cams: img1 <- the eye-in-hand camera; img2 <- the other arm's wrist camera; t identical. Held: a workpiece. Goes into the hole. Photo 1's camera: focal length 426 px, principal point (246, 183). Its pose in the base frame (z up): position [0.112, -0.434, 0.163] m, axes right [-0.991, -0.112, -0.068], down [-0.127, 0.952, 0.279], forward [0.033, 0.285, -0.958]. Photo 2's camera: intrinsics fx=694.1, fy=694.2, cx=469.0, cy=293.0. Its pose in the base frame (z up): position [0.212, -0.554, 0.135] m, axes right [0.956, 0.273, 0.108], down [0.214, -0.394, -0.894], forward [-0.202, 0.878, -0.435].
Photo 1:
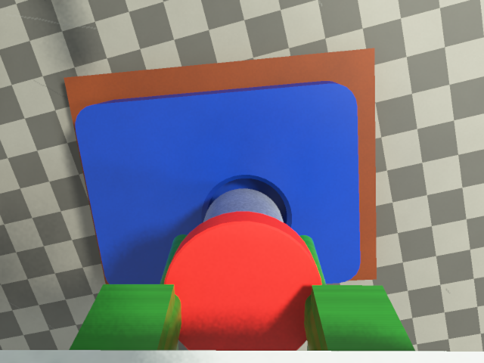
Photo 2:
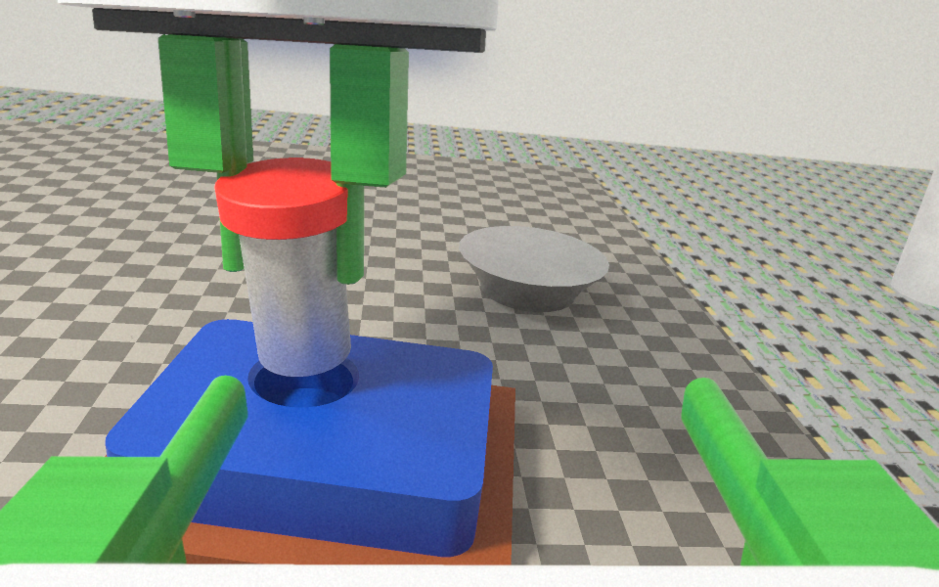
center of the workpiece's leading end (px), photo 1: (243, 227)
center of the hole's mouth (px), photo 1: (246, 218)
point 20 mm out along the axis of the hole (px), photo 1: (242, 238)
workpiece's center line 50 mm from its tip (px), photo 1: (243, 281)
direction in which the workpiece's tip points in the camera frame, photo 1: [0.00, -0.19, 0.98]
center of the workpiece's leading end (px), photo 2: (305, 349)
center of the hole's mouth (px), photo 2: (304, 375)
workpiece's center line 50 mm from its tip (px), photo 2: (288, 211)
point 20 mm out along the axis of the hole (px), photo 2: (304, 324)
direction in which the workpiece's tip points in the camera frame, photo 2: [-0.02, 0.86, 0.50]
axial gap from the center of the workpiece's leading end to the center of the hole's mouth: 11.0 mm
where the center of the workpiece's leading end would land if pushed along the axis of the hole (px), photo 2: (305, 376)
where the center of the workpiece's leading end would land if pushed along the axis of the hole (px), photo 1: (245, 217)

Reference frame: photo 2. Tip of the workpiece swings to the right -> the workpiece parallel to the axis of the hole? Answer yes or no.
no

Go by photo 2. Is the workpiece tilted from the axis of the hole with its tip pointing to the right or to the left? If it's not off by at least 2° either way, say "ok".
right

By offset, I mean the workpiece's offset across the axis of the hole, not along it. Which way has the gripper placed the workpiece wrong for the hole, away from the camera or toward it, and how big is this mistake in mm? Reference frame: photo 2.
Toward the camera, 0.7 mm.

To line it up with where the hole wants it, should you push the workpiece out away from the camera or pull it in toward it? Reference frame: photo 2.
Push out

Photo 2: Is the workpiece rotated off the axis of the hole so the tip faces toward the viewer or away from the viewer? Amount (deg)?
away, 3°

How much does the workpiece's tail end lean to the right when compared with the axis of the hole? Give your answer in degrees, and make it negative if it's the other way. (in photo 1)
3

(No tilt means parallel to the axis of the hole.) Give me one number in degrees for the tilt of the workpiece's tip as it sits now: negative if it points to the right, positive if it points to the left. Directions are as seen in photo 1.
+3°
